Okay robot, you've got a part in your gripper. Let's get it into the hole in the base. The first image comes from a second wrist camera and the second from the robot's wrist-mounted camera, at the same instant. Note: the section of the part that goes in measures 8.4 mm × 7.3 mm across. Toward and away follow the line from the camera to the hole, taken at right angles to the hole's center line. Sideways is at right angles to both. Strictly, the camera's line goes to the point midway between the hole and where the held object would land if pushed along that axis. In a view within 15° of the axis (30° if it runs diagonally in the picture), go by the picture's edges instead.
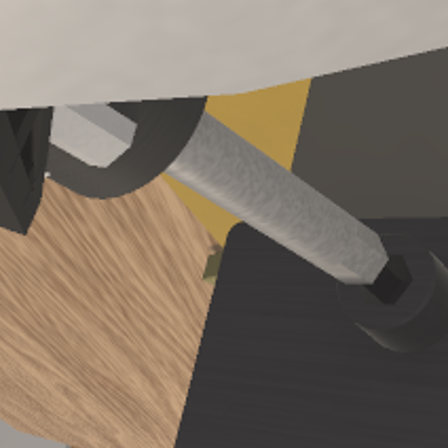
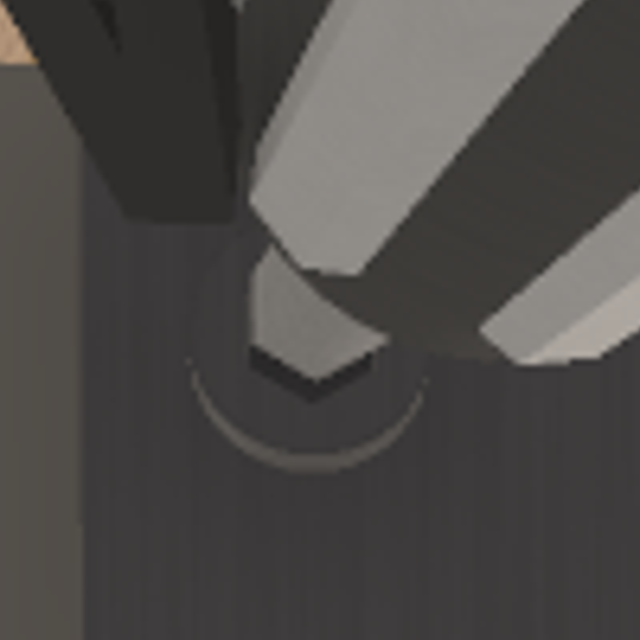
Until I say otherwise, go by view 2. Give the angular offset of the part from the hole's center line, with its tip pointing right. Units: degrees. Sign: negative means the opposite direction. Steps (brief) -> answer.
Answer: Tip at [314, 312]
50 mm back along its center line: [462, 126]
If it were straight, that would be at [327, 125]
The difference has a component of 134.8 px right
At about 23.25 px/mm, that's 134.8 / 23.25 = 5.8 mm
Its rear end leans asin(5.8 / 50) = 7° that way, so its tip points left
So: -7
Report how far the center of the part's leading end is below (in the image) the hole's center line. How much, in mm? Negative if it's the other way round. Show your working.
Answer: Tip at [314, 312], hole at [311, 331]
Gap along the axis ≈ 7.1 mm
Pushed straight in, it lands at [312, 330]
Its miss has a component of 1.1 px up in the image
Scale that way ≈ 16.07 px/mm
Offset = 1.1 / 16.07 = 0.1 mm
So: -0.1
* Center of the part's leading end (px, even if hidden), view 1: [362, 259]
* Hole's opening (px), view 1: [383, 279]
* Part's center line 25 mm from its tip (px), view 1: [271, 199]
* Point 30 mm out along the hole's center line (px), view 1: [282, 185]
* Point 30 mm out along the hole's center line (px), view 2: [317, 242]
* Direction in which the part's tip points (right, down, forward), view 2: [-0.28, 0.01, 0.96]
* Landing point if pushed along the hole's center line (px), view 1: [384, 279]
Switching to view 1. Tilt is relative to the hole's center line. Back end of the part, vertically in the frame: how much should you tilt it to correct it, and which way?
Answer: 5°, up
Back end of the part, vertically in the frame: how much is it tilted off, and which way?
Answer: 5°, down
